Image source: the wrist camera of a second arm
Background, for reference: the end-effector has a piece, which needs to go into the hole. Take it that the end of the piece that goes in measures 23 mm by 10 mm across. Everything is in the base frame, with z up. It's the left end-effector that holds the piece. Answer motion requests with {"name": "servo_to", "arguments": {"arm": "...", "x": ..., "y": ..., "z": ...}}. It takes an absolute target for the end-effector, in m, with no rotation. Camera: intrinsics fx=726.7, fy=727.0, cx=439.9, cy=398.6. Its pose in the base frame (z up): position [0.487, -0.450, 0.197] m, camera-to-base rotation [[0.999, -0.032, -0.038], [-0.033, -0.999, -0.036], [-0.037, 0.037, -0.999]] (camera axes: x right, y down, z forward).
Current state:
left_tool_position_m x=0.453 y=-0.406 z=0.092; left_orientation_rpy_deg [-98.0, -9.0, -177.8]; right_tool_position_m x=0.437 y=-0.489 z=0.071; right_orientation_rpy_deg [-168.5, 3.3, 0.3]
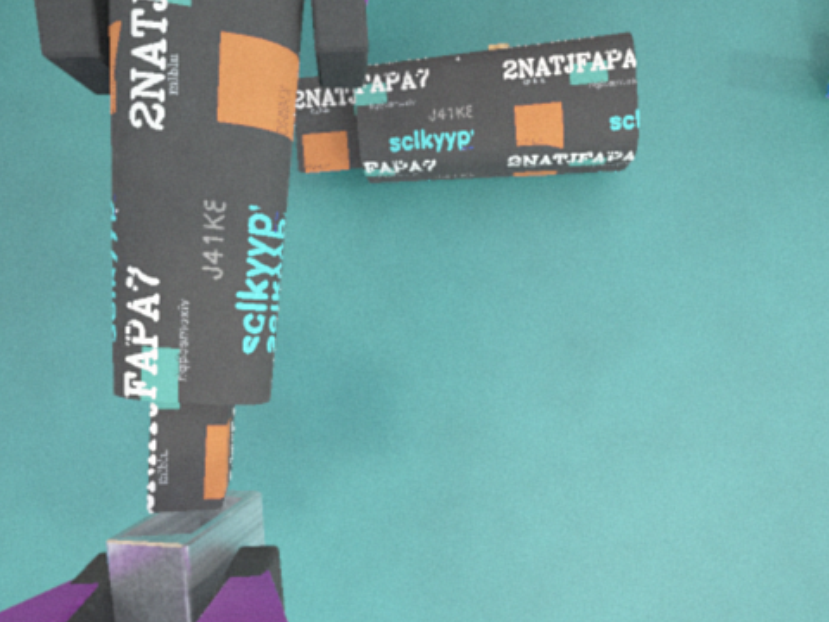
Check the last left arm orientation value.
[-98.0, -9.0, -177.8]
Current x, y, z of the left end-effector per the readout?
x=0.453 y=-0.406 z=0.092
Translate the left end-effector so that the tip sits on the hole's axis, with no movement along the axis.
{"name": "servo_to", "arguments": {"arm": "left", "x": 0.448, "y": -0.405, "z": 0.083}}
